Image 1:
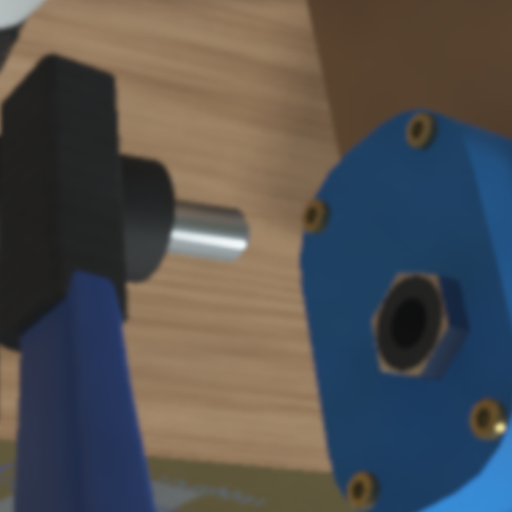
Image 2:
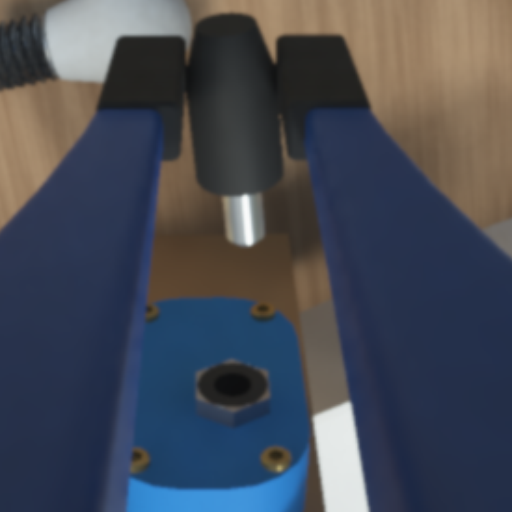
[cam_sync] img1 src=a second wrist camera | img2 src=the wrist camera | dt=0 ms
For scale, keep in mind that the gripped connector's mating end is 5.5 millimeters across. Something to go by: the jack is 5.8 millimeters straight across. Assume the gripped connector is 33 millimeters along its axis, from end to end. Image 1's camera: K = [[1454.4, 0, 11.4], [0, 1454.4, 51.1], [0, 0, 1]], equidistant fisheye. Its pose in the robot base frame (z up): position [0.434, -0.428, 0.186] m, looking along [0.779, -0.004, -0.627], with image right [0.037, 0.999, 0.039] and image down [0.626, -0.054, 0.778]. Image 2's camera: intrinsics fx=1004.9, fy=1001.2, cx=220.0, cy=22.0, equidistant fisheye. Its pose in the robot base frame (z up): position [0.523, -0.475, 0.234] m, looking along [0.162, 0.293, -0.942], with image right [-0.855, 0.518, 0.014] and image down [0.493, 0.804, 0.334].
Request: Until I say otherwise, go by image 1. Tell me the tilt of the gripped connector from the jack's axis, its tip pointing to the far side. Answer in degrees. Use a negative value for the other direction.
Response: -2.3
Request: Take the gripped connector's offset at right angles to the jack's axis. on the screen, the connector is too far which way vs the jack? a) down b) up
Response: b
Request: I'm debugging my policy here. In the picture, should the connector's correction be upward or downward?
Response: Downward
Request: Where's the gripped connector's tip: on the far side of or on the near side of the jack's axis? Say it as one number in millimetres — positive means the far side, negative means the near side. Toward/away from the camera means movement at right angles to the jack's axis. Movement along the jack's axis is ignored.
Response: 0.9
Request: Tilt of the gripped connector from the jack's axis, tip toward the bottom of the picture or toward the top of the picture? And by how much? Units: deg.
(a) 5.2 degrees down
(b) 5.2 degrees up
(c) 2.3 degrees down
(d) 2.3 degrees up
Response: b
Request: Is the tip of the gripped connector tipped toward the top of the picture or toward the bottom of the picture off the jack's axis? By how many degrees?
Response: Up, 5.2 degrees
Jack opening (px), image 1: [408, 323]
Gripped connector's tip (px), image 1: [238, 236]
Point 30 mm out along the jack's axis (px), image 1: [184, 268]
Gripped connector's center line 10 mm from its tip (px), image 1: [152, 222]
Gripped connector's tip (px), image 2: [246, 238]
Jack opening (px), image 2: [232, 384]
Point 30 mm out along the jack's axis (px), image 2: [233, 218]
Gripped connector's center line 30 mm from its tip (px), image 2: [228, 47]
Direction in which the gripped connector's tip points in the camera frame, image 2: [0.09, 0.92, 0.38]
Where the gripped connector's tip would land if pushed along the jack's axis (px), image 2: [244, 367]
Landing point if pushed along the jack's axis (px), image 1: [413, 282]
